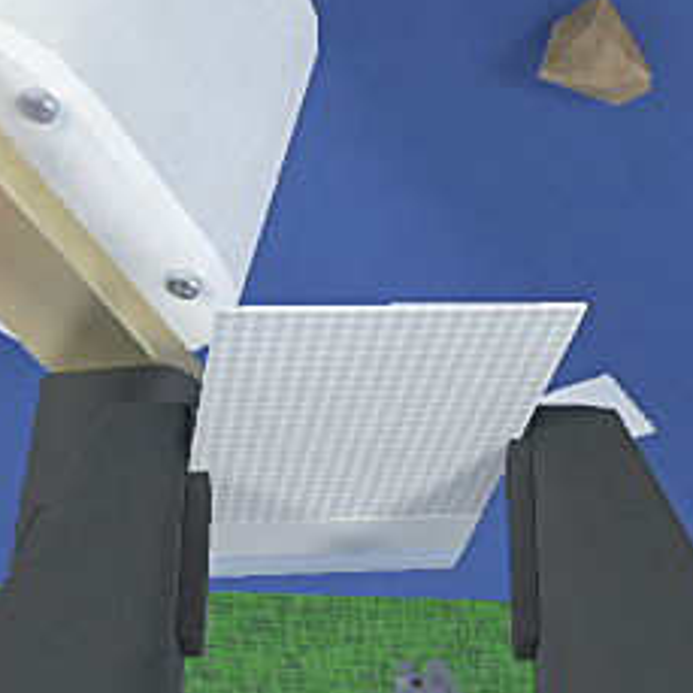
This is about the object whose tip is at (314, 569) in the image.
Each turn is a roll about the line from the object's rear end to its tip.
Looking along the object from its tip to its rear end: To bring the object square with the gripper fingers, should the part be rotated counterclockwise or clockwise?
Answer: counterclockwise
